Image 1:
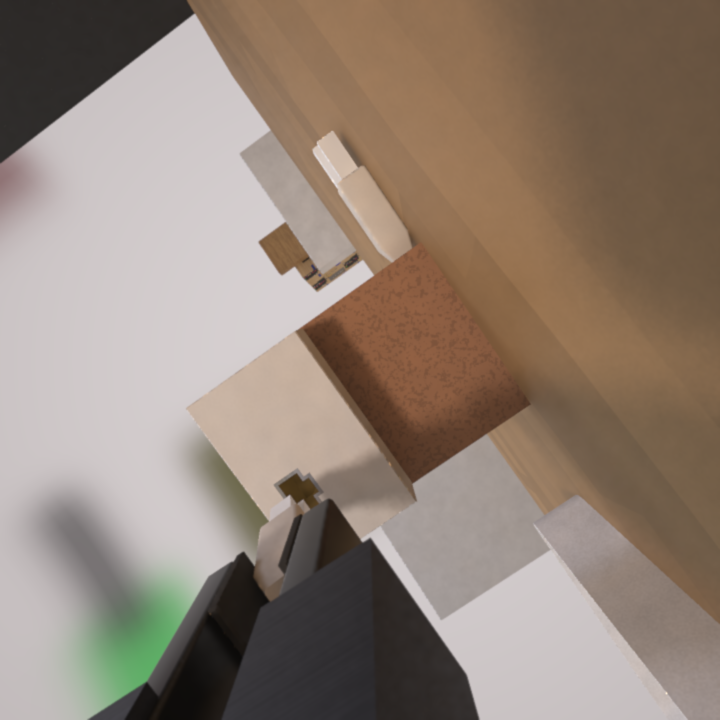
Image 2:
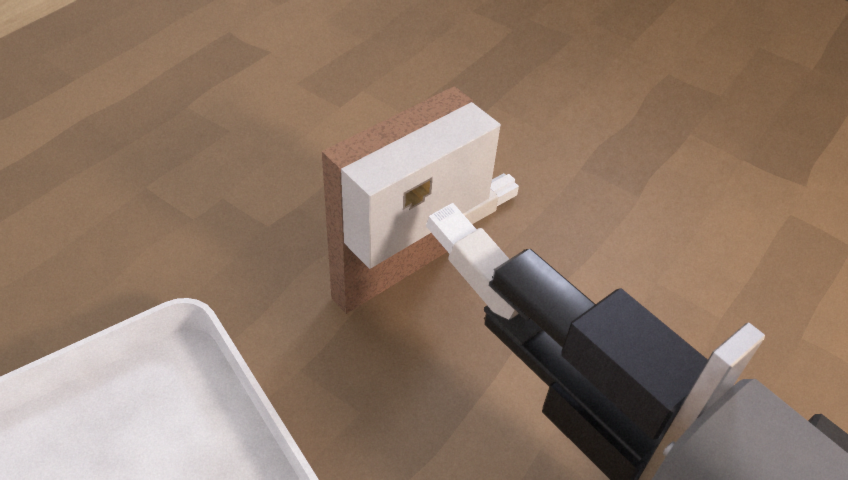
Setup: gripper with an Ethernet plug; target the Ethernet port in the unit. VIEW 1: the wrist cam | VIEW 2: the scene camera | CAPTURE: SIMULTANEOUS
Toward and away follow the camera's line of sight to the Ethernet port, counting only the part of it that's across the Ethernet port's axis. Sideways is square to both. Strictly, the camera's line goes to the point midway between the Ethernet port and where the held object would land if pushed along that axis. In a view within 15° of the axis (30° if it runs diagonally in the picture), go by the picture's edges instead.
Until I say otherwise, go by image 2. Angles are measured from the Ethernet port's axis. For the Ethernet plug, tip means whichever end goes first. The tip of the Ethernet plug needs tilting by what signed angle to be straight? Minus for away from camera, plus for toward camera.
-9°

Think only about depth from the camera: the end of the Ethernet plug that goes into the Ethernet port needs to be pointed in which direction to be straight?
Away from the camera

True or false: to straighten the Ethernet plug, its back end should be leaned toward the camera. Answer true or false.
true

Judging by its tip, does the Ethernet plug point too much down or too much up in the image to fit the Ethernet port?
up

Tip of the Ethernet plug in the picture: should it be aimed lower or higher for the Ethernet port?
lower

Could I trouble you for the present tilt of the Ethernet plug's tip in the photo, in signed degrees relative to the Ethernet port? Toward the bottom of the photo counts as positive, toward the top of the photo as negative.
-7°

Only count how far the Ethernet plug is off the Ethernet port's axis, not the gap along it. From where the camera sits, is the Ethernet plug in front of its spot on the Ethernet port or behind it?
in front

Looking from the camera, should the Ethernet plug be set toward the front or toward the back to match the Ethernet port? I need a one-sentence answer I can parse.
It should be set toward the back.

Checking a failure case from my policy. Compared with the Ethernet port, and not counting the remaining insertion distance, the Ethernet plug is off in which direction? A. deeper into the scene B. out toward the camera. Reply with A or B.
B
